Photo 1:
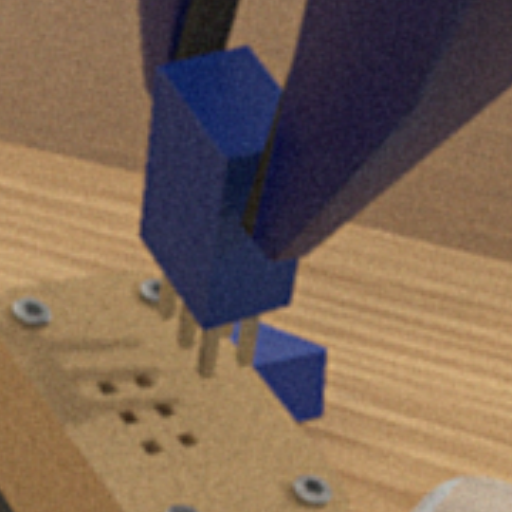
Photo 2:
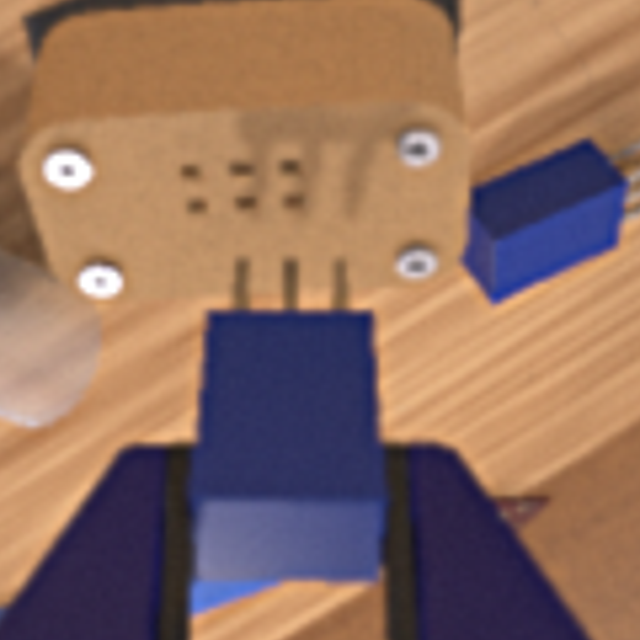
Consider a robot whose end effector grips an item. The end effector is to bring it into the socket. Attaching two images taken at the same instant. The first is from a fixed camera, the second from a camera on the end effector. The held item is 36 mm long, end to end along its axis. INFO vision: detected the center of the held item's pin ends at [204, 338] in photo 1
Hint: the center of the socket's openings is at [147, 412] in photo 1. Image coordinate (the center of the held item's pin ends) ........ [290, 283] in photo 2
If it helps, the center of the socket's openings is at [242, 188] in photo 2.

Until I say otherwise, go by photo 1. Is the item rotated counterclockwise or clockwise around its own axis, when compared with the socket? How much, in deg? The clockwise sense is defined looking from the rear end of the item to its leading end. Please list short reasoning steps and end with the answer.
Across its leading end, its midline runs from [179, 345] to [229, 331]
Matched to the socket, that would run from [180, 347] to [228, 329]
So it's rolled about 4° clockwise
=> Clockwise, 4°
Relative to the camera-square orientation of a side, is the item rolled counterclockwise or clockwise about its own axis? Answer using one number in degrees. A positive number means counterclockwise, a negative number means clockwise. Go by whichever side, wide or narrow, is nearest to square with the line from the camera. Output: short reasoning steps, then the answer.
Across its leading end, its midline runs from [179, 345] to [229, 331]
Square to the camera, that would run from [176, 334] to [232, 342]
So it's rolled about 33° counterclockwise
=> +33
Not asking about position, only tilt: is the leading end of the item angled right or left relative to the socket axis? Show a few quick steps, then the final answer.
Leading end at [204, 338]
30 mm back along its center line: [231, 143]
If it were straight, that would be at [285, 131]
The difference has a component of 45.8 px left
At about 9.35 px/mm, that's 45.8 / 9.35 = 4.9 mm
Its rear end leans asin(4.9 / 30) = 9° that way, so its leading end points right
=> Right
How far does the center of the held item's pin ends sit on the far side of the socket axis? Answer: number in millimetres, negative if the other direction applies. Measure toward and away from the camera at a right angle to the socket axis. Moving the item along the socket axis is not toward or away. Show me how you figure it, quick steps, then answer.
Photo 1: leading end at [204, 338], socket at [147, 412]
Photo 2: leading end at [290, 283], socket at [242, 188]
Let g be the gap along the axis, d the offset away from photo 1's camera, and s the offset to the right in photo 1
s ≈ 3.1 mm
In photo 1 it looks 10.5 mm out along the axis: 0.77 g + 0.63 d - 0.01 s = 10.5
In photo 2 it looks 5.3 mm across the axis (right is positive): 0.78 d - 0.63 s = 5.3
Solving: g = 6.1 mm, d = 9.3 mm
=> +9.3
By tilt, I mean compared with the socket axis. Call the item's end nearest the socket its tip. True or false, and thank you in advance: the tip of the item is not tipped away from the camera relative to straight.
False
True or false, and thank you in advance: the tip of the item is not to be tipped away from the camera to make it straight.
True
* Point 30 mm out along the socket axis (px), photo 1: [224, 208]
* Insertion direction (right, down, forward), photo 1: [-0.33, 0.69, 0.64]
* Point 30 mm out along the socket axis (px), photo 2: [238, 435]
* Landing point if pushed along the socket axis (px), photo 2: [290, 241]
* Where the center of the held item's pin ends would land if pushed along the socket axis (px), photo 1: [190, 375]
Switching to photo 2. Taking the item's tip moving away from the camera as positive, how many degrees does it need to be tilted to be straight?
-13°
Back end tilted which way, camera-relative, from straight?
Toward the camera.
